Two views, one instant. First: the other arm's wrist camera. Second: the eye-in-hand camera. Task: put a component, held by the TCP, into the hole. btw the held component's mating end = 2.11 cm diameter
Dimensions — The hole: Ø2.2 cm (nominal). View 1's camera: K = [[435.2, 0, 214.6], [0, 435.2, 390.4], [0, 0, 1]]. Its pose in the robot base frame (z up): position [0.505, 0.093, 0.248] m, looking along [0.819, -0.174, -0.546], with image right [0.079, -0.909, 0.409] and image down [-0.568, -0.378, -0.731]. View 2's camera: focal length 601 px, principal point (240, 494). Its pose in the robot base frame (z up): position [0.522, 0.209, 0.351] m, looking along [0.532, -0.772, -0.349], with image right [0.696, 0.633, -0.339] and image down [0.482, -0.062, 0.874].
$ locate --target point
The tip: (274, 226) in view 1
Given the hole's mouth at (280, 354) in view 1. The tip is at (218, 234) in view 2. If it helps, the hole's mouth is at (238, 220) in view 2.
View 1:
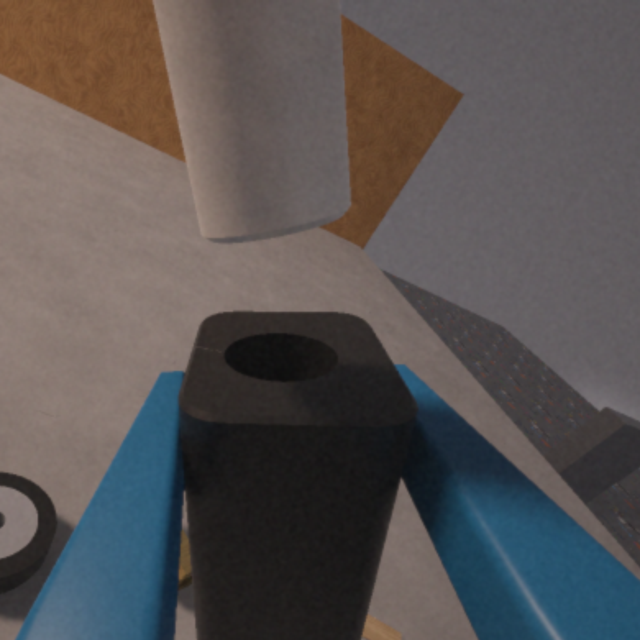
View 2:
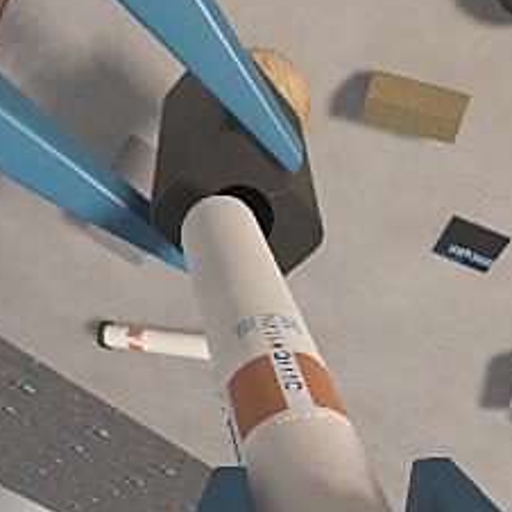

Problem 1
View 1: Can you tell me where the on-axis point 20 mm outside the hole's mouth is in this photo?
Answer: (286, 249)
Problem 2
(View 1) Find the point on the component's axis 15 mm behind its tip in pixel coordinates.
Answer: (258, 104)
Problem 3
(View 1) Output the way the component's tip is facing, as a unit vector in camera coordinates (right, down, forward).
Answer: [0.20, 0.87, 0.45]
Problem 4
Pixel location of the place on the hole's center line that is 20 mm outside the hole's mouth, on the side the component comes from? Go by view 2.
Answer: (240, 256)
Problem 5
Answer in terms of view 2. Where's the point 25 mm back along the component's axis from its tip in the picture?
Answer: (234, 277)
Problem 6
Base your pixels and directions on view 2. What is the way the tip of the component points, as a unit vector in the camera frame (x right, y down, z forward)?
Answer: [-0.17, -0.71, 0.68]
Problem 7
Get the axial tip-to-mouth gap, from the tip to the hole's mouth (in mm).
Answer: 25.7
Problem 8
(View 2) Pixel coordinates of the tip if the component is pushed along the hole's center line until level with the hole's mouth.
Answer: (218, 188)
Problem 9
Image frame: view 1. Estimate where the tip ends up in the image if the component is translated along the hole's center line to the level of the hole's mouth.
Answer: (267, 382)
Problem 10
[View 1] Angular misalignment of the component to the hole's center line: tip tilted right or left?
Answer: right
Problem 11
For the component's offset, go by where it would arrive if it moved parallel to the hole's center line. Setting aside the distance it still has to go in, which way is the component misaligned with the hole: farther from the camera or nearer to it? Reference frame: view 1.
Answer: Nearer
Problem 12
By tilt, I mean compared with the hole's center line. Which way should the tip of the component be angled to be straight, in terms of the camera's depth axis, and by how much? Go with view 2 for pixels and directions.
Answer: Toward the camera, 6°
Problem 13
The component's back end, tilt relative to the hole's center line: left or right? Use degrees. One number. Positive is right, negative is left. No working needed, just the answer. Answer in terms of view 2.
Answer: +9
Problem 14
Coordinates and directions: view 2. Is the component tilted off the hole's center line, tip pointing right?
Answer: no
